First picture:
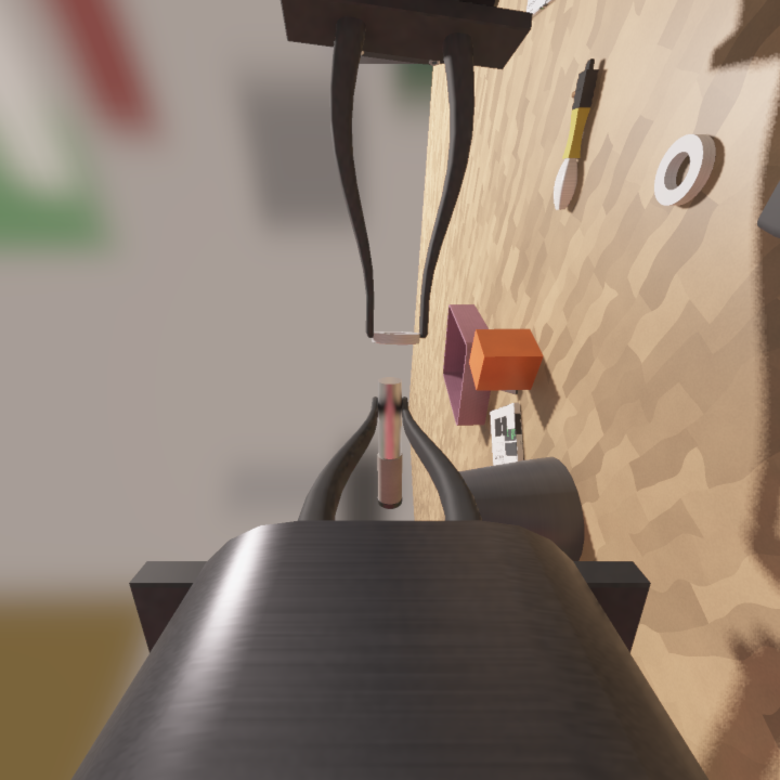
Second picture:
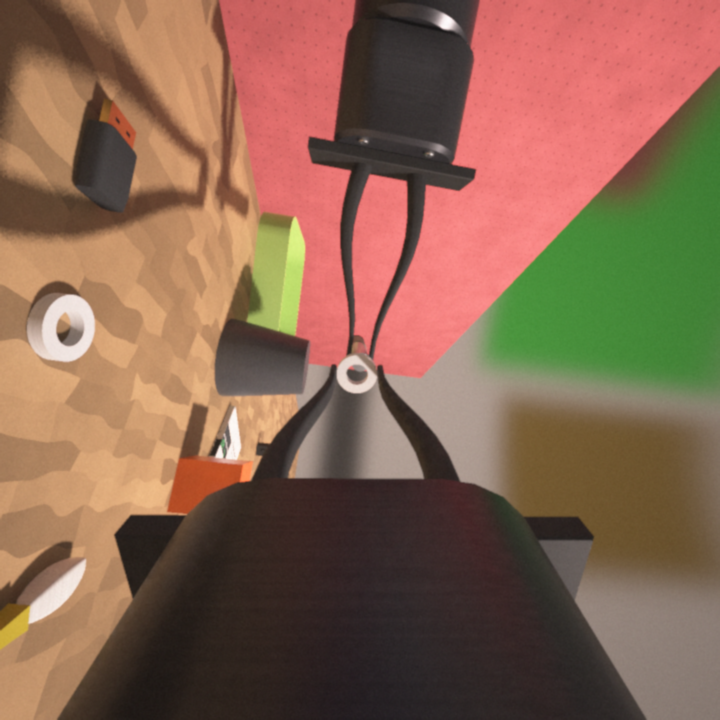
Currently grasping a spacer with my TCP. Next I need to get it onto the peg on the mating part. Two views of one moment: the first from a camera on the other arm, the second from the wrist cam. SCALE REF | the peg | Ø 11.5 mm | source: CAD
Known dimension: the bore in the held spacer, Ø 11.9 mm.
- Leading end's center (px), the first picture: (395, 342)
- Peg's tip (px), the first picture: (390, 380)
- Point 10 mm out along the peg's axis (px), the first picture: (390, 359)
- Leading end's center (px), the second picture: (356, 371)
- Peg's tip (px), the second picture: (360, 362)
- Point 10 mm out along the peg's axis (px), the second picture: (361, 366)
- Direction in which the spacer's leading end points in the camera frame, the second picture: [-0.01, -0.32, 0.95]
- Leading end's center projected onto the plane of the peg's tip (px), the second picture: (355, 364)
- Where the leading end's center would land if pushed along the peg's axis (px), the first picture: (395, 379)

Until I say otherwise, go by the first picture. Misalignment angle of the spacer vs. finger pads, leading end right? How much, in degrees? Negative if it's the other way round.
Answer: 0

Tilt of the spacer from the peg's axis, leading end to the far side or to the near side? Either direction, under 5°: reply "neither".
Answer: Near side

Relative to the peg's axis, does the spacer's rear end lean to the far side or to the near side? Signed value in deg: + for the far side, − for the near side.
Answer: 6

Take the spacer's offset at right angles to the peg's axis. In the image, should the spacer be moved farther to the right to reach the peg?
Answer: No

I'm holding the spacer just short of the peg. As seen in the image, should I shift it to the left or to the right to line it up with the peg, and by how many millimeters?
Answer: To the left, 3 mm

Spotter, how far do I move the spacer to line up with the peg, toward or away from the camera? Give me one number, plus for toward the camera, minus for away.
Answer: +2 mm

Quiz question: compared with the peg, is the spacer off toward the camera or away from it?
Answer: Away from it
